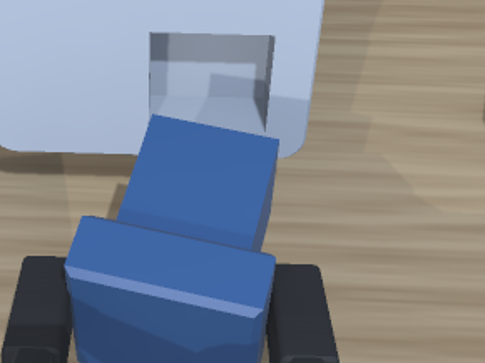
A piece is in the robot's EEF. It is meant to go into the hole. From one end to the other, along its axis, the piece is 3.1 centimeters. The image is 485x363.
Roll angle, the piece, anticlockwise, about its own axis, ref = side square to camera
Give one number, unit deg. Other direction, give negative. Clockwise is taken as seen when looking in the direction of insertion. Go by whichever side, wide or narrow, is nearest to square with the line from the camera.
8

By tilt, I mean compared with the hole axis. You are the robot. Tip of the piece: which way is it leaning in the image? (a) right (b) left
a

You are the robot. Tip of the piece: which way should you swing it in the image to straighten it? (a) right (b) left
b

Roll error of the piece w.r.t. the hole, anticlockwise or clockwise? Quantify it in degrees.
0°

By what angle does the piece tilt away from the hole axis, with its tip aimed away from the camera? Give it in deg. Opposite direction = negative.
-12
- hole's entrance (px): (209, 84)
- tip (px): (213, 165)
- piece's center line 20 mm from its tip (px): (181, 274)
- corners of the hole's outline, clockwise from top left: (149, 32), (275, 35), (265, 132), (148, 129)
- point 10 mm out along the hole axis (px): (210, 123)
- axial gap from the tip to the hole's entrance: 20.2 mm
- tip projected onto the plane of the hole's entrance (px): (212, 84)
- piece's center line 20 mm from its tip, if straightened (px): (214, 260)
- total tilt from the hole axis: 18°
